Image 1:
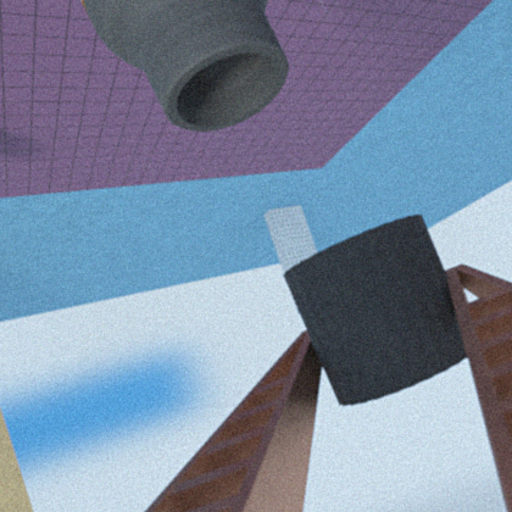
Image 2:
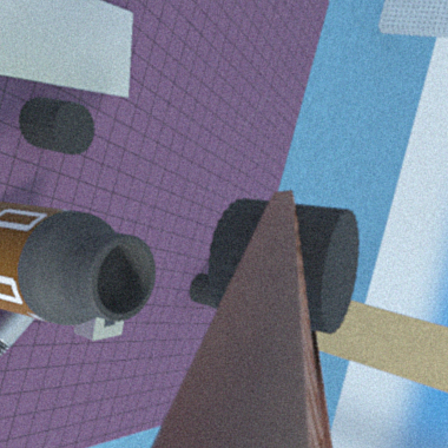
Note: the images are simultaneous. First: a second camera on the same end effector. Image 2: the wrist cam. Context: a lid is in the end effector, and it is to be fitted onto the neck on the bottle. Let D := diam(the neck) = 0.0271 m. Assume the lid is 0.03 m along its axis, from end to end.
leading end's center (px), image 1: (352, 246)
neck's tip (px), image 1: (229, 92)
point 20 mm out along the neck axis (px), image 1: (272, 179)
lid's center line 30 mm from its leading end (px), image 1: (406, 373)
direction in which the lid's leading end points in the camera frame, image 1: [-0.39, -0.92, -0.04]
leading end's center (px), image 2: (238, 256)
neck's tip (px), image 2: (126, 278)
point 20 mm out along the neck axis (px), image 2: (176, 288)
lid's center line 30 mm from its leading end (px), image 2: (341, 272)
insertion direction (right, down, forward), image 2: [-0.88, -0.14, 0.45]
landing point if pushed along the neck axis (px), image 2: (137, 240)
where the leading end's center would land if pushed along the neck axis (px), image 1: (276, 92)

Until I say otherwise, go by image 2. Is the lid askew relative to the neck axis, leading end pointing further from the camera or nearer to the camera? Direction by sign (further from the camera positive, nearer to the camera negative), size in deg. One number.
-6

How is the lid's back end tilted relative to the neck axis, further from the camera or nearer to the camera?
further

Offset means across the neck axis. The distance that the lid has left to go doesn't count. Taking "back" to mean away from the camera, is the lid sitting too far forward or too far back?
too far back

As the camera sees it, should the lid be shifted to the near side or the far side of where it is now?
the near side
